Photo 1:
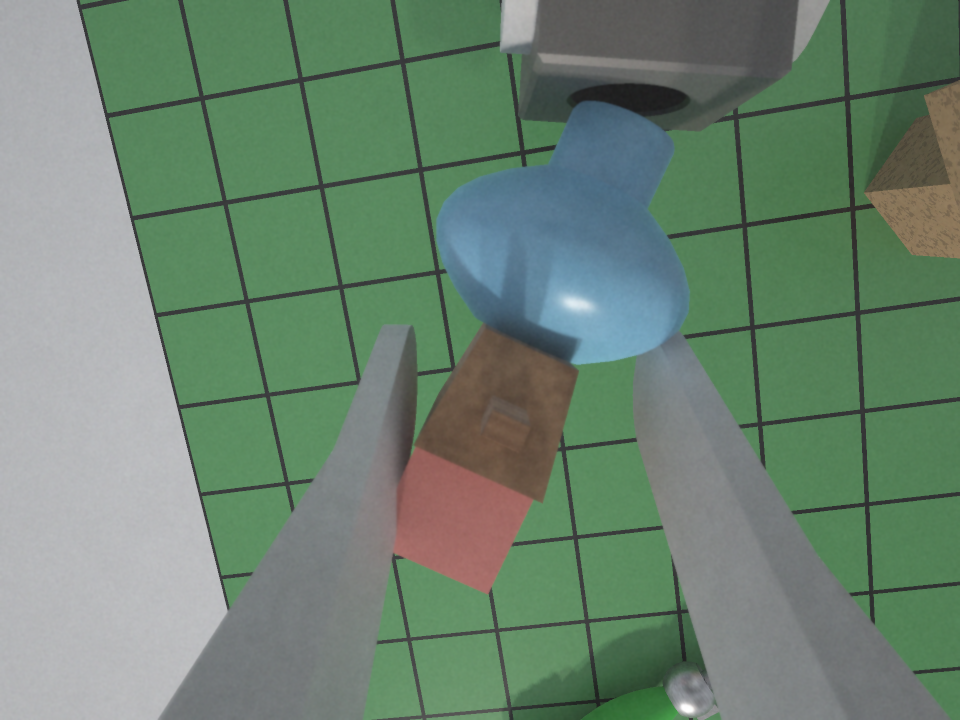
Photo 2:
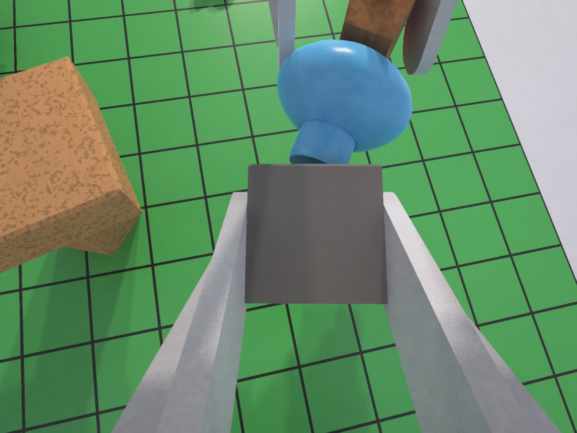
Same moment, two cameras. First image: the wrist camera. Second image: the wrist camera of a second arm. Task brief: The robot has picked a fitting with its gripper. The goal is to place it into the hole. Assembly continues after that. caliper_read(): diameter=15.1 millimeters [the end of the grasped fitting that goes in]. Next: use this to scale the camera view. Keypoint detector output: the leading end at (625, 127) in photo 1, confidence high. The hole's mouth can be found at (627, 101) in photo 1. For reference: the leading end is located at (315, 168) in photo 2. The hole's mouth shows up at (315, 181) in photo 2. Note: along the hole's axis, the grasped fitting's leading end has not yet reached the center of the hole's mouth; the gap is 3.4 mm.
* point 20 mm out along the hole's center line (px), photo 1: (615, 249)
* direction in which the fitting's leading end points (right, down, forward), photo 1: [0.41, -0.90, -0.11]
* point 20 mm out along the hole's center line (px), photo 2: (314, 109)
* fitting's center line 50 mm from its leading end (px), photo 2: (377, 13)
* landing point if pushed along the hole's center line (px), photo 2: (315, 181)
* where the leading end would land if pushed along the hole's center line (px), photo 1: (627, 101)
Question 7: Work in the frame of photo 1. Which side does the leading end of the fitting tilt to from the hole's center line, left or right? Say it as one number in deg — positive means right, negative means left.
21
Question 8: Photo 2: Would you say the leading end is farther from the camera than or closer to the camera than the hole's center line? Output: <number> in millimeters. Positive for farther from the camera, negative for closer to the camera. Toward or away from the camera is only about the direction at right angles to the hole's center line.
0.0
